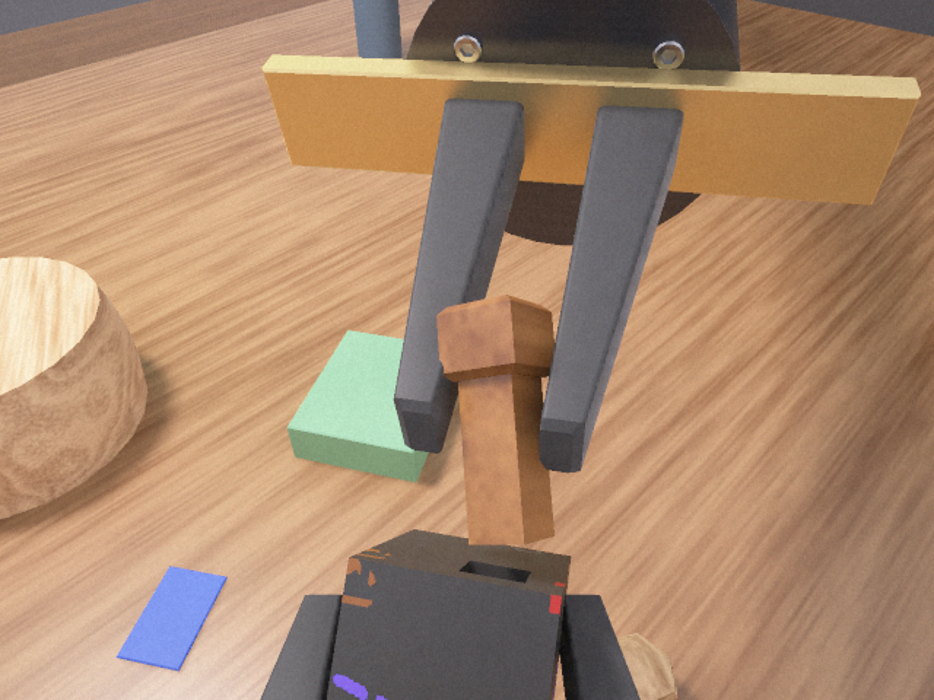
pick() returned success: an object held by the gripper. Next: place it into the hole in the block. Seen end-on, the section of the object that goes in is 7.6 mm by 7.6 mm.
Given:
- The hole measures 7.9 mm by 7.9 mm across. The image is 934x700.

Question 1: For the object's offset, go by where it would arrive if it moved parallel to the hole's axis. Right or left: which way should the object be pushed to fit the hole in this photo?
It should be pushed to the left.
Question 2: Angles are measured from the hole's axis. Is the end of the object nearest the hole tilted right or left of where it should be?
right
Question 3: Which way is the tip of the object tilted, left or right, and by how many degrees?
Right, 12.0 degrees
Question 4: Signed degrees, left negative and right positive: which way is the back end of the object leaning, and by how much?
-12.0°
